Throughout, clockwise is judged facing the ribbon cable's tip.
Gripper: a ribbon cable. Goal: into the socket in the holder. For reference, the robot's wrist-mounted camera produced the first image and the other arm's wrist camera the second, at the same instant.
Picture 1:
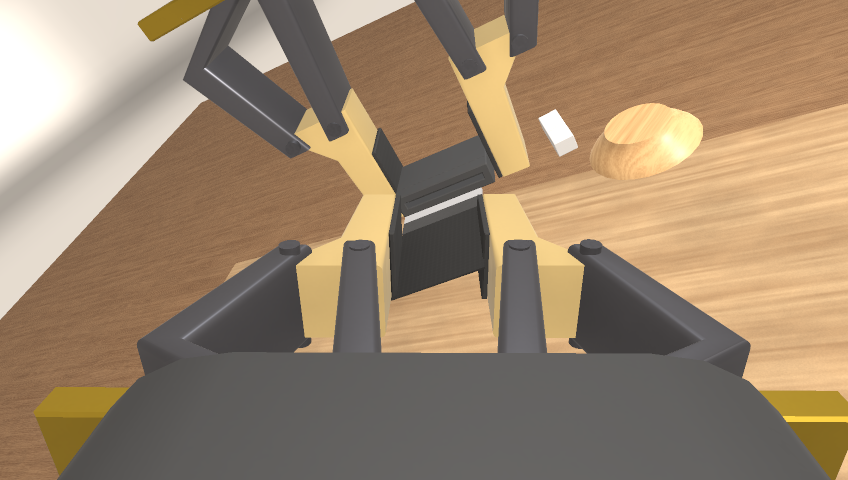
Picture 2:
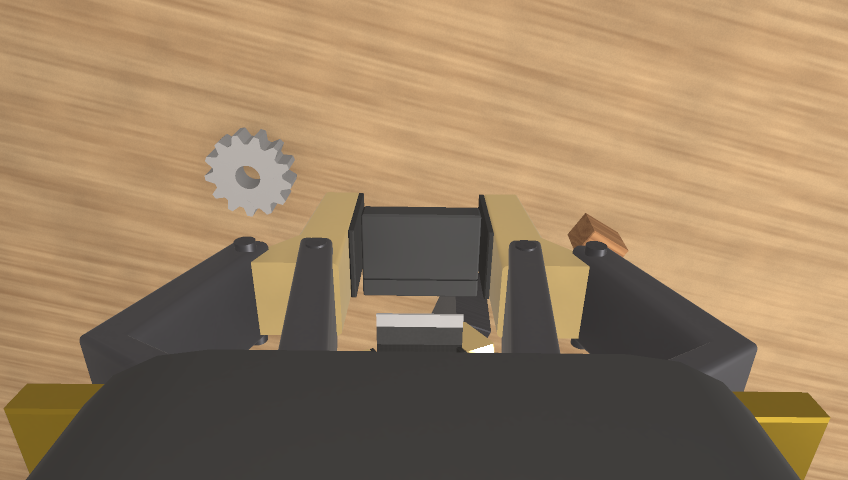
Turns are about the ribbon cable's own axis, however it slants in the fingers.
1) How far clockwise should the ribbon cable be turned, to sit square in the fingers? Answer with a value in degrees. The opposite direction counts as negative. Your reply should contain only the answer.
-25

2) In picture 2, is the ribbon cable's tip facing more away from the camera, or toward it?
toward

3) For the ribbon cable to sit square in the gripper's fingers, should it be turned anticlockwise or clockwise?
anticlockwise
